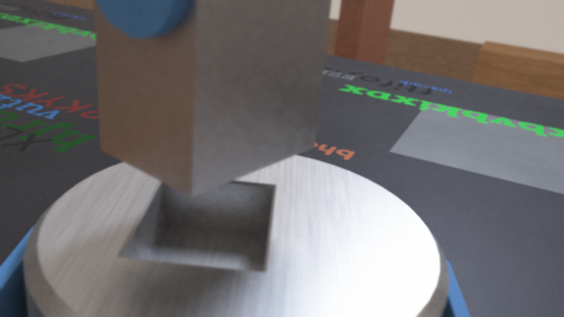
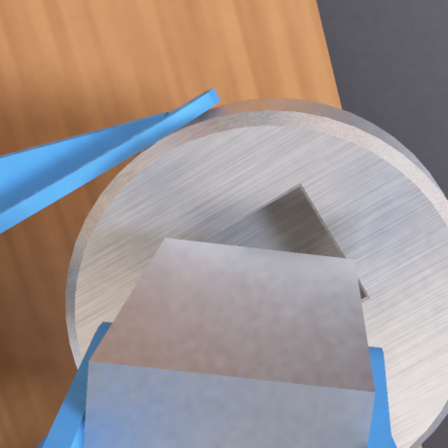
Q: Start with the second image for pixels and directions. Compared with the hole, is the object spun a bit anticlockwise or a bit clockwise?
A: clockwise
